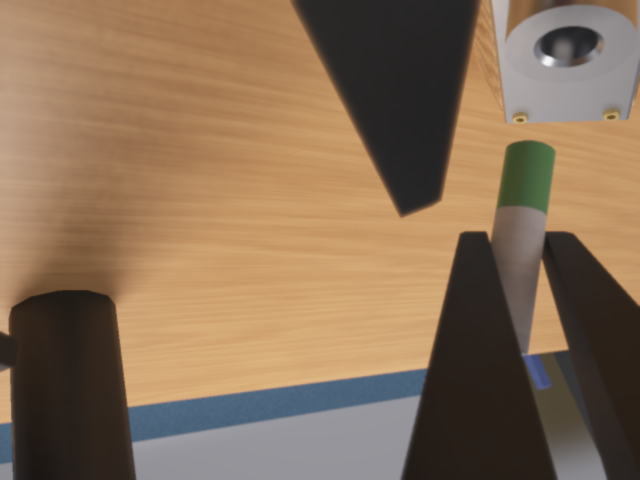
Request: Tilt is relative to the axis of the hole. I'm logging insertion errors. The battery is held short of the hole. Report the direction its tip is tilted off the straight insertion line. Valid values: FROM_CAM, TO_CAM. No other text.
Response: TO_CAM

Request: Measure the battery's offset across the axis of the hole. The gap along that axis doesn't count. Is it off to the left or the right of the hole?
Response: left

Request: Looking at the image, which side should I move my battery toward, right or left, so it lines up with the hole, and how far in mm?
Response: Right, 6.4 mm

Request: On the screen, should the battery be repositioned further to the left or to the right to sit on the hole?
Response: It should be repositioned further to the right.

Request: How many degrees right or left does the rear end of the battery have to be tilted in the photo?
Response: 3.9° right.

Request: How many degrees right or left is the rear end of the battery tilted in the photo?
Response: 3.9° left.

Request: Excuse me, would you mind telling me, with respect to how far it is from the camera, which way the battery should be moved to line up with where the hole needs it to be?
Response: Nearer the camera
